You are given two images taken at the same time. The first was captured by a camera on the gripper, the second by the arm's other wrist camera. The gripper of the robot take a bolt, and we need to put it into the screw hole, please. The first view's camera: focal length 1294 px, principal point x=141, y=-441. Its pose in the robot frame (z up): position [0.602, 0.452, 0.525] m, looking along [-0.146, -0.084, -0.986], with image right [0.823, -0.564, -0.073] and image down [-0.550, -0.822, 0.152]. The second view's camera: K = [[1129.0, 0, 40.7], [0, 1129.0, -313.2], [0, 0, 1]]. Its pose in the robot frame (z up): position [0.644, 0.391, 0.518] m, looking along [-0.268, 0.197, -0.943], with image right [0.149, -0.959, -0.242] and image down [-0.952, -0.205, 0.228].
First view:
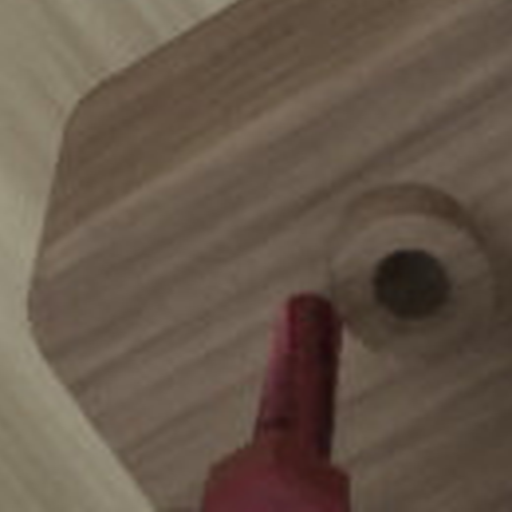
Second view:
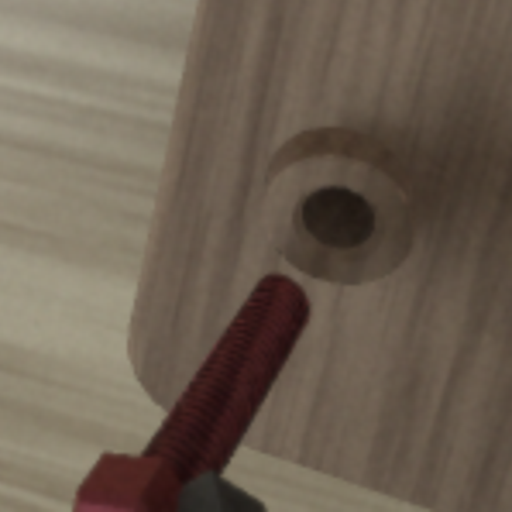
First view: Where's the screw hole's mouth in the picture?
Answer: x=412, y=291
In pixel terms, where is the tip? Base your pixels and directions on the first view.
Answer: x=310, y=325
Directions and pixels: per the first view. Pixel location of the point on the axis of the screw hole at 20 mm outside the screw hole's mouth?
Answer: x=448, y=481
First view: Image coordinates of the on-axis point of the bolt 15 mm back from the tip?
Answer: x=297, y=405
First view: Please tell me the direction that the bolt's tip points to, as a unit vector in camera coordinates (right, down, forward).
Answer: [0.19, 0.16, 0.97]
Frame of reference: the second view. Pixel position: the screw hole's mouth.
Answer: x=338, y=223
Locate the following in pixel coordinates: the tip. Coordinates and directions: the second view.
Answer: x=283, y=301
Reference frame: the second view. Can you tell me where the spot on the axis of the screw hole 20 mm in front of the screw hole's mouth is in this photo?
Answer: x=339, y=388
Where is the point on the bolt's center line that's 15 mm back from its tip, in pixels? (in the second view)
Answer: x=225, y=393
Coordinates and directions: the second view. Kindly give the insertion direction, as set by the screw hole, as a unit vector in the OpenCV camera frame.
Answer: [0.24, -0.23, 0.94]
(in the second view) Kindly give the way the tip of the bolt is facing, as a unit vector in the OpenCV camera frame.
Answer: [0.52, -0.08, 0.85]
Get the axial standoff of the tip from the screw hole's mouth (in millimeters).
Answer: 2.1 mm
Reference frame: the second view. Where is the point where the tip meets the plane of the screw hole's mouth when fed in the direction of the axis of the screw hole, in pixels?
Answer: x=284, y=285
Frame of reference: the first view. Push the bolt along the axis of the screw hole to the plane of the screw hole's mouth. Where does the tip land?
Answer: x=308, y=308
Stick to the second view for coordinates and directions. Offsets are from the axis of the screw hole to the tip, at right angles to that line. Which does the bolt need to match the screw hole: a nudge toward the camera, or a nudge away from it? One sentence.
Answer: It needs a nudge toward the camera.
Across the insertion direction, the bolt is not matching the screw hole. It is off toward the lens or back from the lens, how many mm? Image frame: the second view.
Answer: Back from the lens, 8.1 mm.
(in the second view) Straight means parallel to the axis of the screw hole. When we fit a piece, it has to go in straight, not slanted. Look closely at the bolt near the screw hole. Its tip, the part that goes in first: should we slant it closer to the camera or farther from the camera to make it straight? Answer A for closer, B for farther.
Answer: A
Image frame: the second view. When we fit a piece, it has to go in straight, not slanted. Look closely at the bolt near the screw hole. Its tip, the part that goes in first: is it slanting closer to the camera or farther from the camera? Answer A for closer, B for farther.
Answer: B
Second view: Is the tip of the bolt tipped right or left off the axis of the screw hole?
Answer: Right
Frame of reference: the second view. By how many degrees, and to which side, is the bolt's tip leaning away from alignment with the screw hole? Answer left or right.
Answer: 17 degrees, right
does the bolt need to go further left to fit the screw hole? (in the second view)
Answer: no
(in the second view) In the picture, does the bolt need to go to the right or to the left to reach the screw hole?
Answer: It needs to go to the right.
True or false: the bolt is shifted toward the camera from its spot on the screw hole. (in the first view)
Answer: False
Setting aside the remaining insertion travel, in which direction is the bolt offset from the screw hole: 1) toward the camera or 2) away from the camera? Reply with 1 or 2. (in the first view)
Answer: 2
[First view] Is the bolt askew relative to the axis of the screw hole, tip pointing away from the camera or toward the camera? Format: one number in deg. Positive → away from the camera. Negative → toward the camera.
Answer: 18
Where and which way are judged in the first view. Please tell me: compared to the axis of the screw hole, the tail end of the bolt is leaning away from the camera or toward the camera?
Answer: Toward
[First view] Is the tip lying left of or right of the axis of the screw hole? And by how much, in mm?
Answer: Left, 9.5 mm
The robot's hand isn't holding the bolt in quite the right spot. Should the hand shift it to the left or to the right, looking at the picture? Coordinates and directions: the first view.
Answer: It should shift it to the right.
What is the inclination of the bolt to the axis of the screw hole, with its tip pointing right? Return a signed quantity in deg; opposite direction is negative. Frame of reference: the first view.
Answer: 4
